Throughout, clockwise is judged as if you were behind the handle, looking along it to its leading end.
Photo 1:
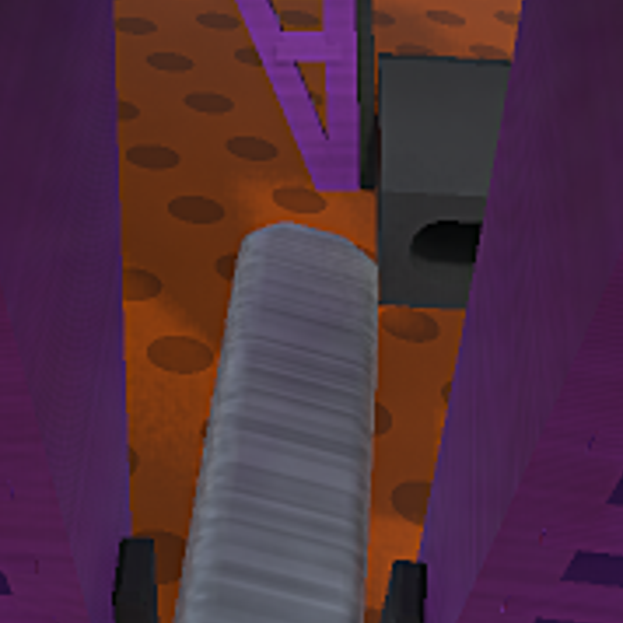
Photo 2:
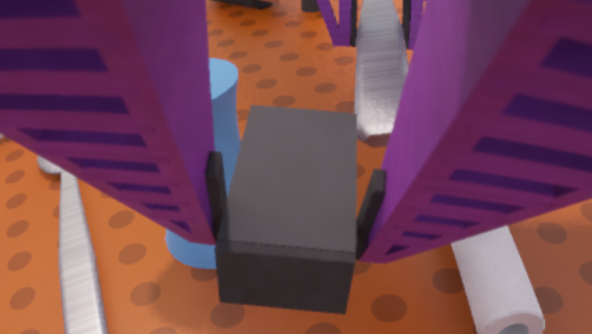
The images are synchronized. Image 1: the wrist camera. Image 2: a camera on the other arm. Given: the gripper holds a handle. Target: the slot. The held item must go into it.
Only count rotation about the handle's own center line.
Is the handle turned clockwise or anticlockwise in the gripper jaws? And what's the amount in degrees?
12 degrees clockwise

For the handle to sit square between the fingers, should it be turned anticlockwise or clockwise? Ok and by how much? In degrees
12 degrees anticlockwise

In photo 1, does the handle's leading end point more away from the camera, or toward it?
away
